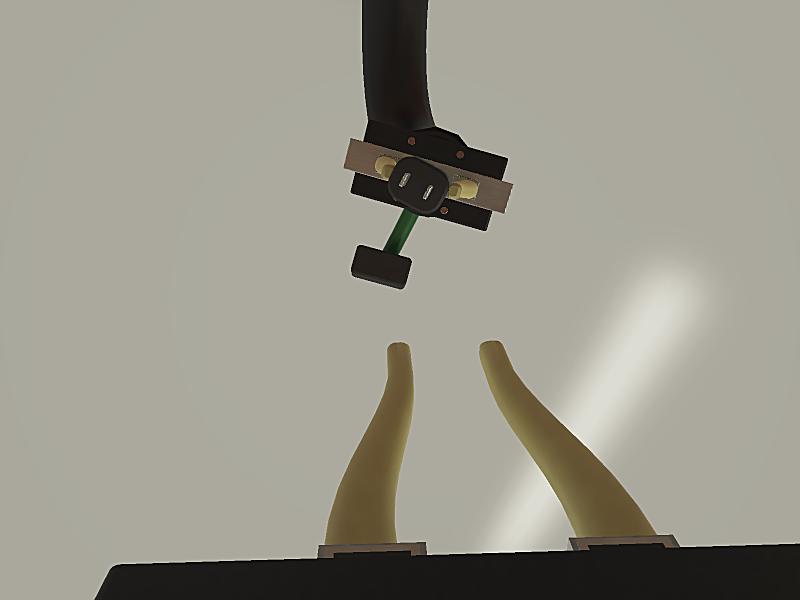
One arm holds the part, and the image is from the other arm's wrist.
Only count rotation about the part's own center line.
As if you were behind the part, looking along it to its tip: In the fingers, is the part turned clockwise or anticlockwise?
Anticlockwise
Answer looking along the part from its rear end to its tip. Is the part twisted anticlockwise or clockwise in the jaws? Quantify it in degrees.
12° anticlockwise
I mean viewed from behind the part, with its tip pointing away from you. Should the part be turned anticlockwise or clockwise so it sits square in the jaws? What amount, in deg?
12° clockwise
